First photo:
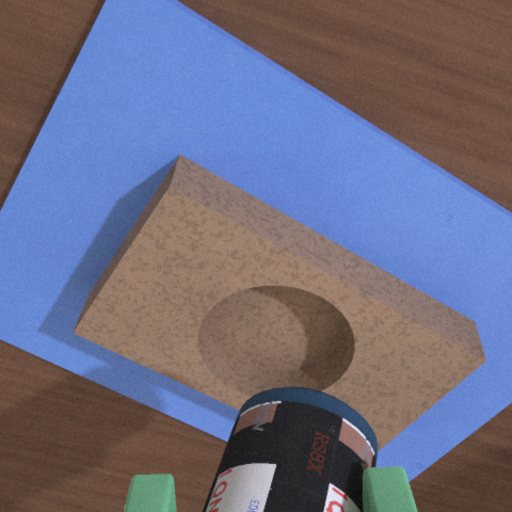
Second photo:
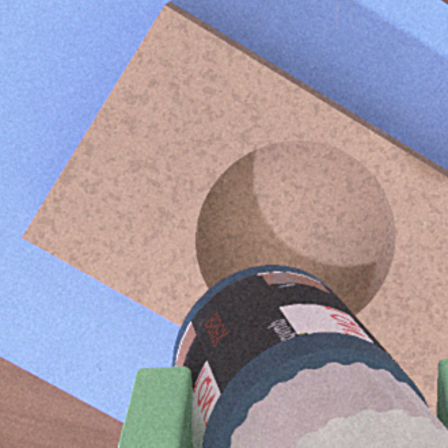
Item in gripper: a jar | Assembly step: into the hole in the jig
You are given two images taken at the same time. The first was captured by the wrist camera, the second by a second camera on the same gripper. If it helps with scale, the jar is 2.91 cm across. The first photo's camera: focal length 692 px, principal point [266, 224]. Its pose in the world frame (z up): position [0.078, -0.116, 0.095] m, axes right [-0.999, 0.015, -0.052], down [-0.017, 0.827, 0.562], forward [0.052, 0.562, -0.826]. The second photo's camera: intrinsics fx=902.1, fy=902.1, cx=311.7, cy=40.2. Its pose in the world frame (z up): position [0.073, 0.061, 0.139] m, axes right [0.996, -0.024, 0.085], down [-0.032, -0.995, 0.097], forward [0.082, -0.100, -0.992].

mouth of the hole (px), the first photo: [276, 346]
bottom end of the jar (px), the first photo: [307, 430]
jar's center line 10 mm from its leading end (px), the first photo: [297, 471]
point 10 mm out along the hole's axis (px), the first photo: [274, 376]
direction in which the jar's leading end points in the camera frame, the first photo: [0.25, -0.56, 0.79]
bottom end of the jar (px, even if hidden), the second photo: [261, 350]
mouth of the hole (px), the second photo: [296, 239]
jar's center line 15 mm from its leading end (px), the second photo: [285, 392]
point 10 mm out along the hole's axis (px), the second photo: [300, 256]
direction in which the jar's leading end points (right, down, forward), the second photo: [-0.28, -0.08, 0.96]
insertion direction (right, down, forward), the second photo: [-0.09, -0.10, 0.99]
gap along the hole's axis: 32 mm
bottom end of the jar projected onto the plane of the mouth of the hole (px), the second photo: [257, 279]
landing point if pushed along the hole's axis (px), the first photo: [308, 324]

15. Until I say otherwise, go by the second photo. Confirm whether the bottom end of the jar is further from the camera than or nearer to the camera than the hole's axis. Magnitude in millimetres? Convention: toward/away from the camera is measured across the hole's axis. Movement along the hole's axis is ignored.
further, 7 mm

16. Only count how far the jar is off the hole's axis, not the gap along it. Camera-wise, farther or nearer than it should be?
Farther

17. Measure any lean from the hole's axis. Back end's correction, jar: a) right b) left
b

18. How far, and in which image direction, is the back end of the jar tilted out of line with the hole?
11° to the right

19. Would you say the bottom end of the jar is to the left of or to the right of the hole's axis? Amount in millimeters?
left, 9 mm
